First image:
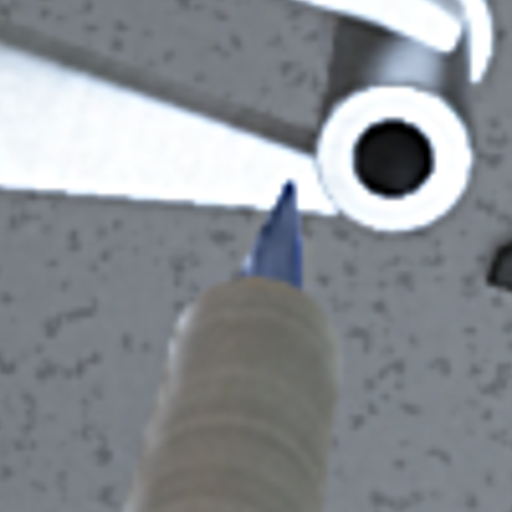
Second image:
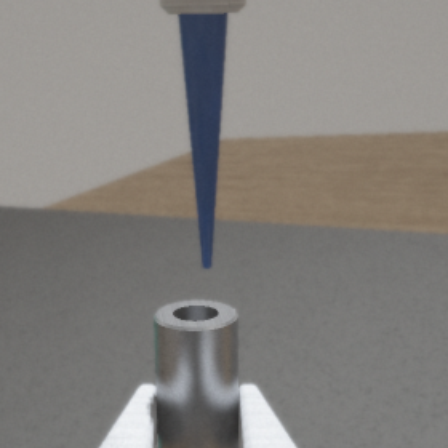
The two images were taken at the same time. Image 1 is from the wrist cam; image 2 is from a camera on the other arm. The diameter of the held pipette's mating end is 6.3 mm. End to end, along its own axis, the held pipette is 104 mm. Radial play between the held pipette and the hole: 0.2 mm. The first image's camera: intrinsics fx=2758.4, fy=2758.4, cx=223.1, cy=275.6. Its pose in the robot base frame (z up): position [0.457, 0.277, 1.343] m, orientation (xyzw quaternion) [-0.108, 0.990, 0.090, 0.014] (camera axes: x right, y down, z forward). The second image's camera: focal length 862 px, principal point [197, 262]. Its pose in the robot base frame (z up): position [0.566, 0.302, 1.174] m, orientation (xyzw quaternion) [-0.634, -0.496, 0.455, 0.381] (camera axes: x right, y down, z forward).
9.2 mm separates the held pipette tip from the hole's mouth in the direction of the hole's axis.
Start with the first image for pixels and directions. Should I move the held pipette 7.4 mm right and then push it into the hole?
Yes. It's already straight, so go ahead.
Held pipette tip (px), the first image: [289, 187]
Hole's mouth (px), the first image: [393, 158]
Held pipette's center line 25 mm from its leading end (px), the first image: [265, 307]
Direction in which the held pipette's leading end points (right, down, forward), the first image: [0.09, -0.35, 0.93]
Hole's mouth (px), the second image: [195, 313]
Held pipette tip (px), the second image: [207, 267]
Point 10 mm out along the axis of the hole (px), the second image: [194, 247]
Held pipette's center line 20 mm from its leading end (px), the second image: [204, 117]
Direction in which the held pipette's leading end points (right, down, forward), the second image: [0.02, 0.96, 0.29]
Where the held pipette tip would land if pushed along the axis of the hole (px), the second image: [208, 330]
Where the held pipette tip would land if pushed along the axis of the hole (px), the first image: [297, 150]
